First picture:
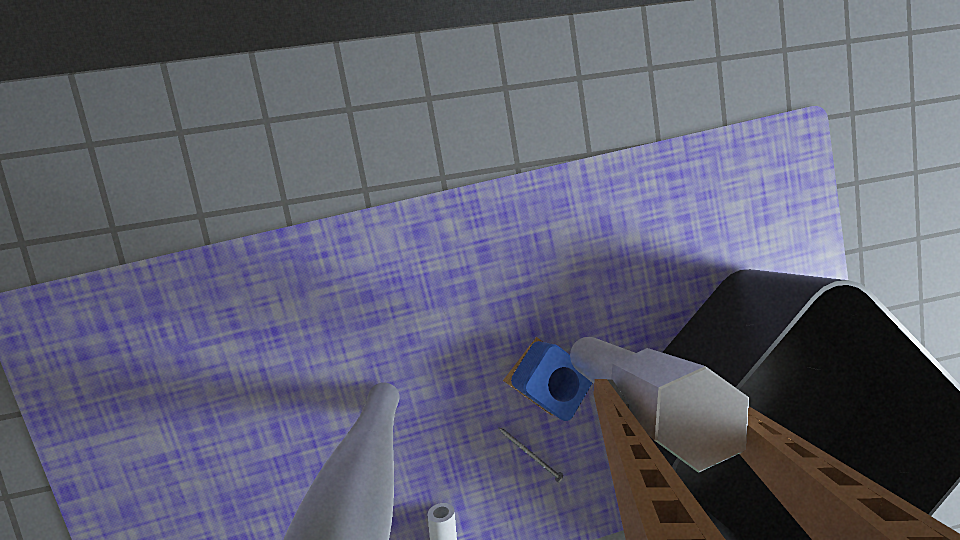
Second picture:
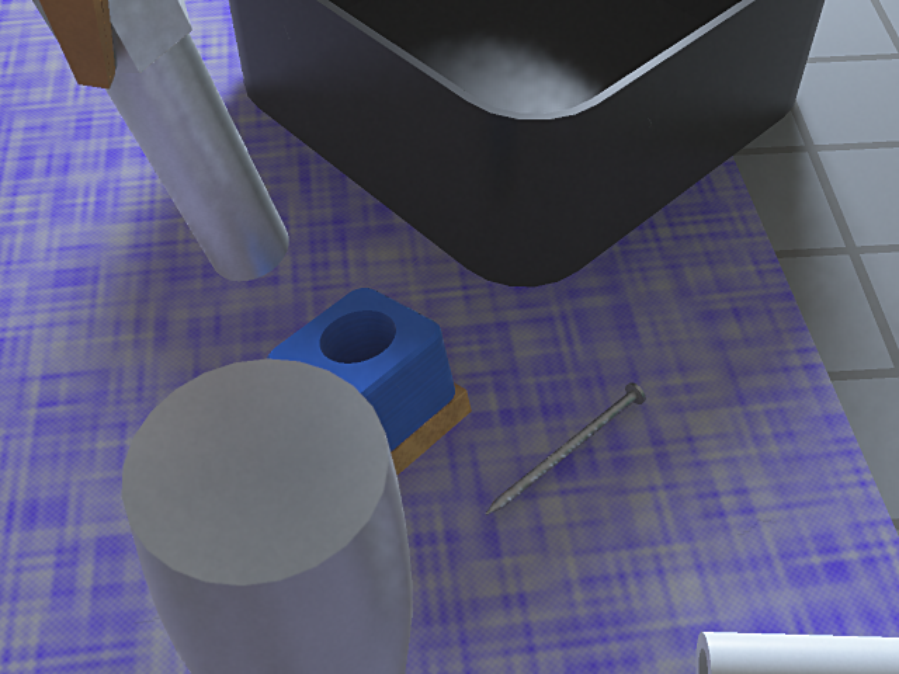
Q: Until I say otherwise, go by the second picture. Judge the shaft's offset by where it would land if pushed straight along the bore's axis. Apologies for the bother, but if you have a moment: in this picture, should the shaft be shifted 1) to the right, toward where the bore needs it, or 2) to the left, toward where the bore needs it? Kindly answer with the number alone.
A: 1
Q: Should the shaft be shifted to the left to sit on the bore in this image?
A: No
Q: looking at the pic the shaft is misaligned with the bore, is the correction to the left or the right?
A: to the right
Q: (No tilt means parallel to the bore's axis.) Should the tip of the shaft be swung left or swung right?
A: It should be swung left.
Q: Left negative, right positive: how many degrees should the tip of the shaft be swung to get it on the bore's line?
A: -5°
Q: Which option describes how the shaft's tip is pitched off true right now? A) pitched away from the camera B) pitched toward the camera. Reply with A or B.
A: A
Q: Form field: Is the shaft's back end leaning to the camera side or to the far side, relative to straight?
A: The back end leans 14° to the camera side.
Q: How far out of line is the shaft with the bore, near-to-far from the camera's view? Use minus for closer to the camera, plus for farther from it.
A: +8.9 mm
